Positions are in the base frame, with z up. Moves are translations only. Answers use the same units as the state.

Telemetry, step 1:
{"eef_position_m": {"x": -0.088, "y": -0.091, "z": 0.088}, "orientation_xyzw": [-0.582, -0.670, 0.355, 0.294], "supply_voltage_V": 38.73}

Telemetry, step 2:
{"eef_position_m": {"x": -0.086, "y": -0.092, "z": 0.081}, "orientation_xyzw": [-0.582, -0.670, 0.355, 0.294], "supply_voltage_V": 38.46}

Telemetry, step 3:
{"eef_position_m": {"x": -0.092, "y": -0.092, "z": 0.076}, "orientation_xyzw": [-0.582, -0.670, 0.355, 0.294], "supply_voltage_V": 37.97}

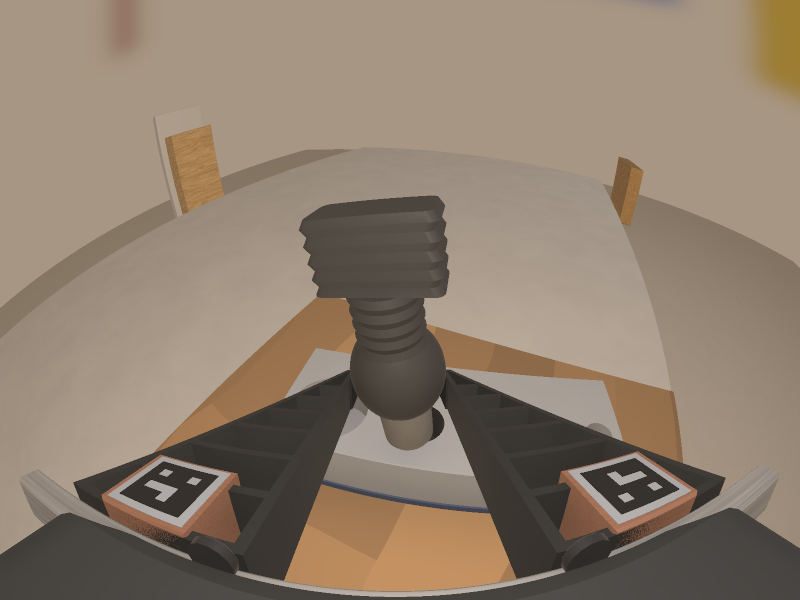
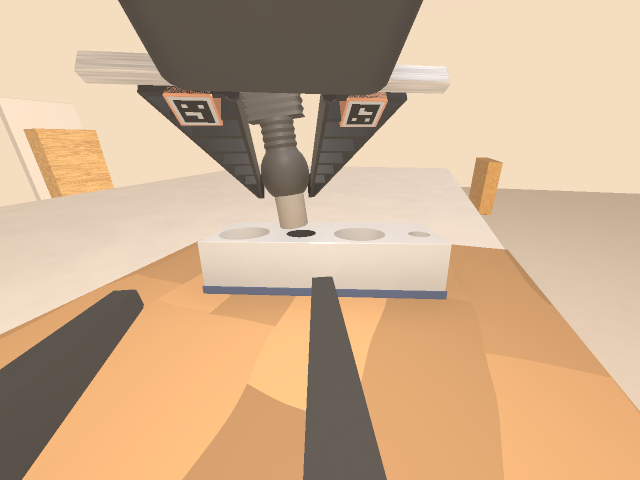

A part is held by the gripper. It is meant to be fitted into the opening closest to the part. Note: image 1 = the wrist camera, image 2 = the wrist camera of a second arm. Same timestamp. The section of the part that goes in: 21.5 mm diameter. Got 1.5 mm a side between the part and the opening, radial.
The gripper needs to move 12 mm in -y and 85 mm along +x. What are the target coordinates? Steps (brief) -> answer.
Now at {"x": -0.092, "y": -0.092, "z": 0.076}
Move by {"x": 0.085, "y": -0.012, "z": 0.000}
x: -0.092 + 0.085 = -0.007
y: -0.092 - 0.012 = -0.104
z: 0.076 + 0.000 = 0.076
=> {"x": -0.007, "y": -0.104, "z": 0.076}

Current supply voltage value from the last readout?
37.97 V
